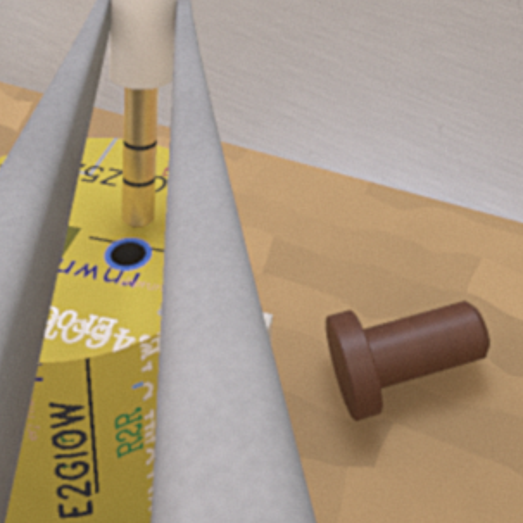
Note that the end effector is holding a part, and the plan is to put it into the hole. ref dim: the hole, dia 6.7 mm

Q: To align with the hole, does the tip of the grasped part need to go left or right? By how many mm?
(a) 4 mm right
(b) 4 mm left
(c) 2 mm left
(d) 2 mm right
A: c
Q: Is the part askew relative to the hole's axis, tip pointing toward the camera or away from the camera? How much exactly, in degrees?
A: 4 deg toward
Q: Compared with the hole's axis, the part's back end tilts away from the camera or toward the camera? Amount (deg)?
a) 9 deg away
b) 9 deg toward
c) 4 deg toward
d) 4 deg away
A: d
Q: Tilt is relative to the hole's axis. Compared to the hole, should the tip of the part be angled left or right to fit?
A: Right.
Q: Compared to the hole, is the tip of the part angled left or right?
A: Left.
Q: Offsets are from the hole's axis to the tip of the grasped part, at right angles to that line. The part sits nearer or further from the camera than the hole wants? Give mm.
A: Further, 7 mm.
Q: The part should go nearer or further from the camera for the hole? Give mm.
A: Nearer, 7 mm.
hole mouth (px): (128, 254)
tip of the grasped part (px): (137, 221)
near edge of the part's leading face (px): (138, 227)
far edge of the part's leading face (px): (137, 214)
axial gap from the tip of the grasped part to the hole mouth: 2 mm
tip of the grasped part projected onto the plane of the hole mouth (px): (138, 228)
